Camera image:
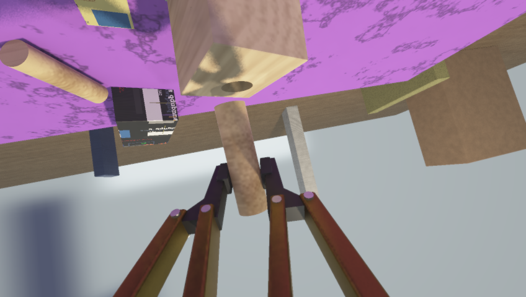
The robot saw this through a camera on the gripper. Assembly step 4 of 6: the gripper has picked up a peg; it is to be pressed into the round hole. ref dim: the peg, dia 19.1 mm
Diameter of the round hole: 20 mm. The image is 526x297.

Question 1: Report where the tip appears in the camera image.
(229, 105)
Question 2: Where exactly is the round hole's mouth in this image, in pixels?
(237, 87)
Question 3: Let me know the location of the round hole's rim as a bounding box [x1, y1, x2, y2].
[221, 81, 252, 92]
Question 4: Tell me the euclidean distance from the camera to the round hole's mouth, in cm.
13.4 cm
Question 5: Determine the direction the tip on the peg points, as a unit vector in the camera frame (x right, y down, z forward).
[-0.22, -0.97, -0.05]
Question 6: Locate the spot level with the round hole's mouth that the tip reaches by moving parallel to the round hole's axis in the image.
(226, 86)
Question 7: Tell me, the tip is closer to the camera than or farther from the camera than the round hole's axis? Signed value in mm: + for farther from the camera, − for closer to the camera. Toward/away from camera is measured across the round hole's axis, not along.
-2.7
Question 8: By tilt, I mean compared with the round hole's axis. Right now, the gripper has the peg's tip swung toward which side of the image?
Left
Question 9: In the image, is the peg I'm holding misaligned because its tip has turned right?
No
